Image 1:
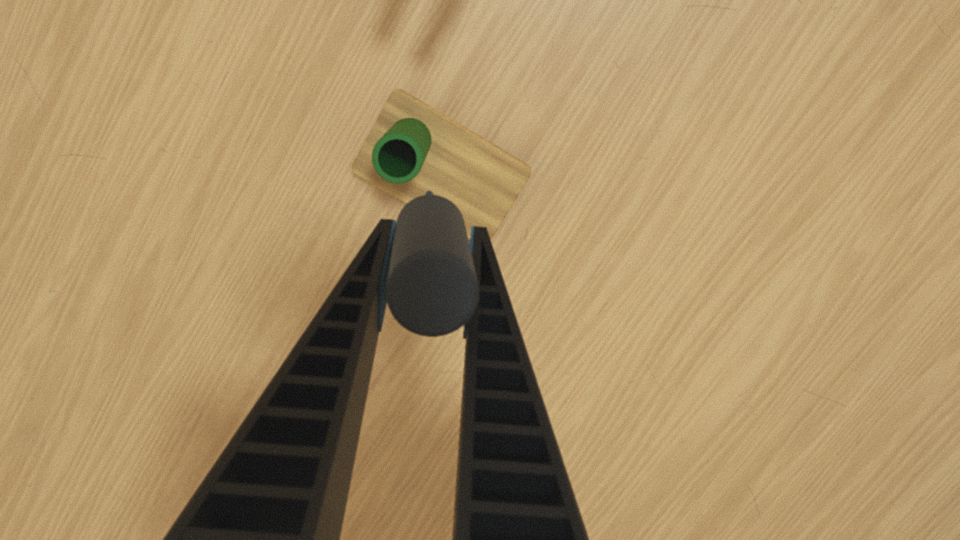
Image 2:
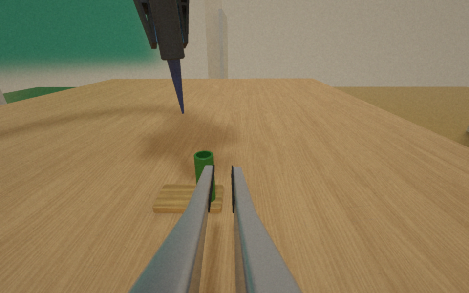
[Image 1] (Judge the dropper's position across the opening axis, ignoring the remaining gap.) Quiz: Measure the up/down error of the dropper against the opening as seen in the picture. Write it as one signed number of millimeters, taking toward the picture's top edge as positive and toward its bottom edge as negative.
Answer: -4 mm

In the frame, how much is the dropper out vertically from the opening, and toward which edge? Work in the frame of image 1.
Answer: 4 mm, toward the bottom edge

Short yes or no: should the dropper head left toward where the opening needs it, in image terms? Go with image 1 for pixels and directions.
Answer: Yes

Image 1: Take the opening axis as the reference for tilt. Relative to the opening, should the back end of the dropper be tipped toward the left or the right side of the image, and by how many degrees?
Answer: Toward the left side, 4 degrees

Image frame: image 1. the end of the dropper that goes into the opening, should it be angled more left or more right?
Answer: right
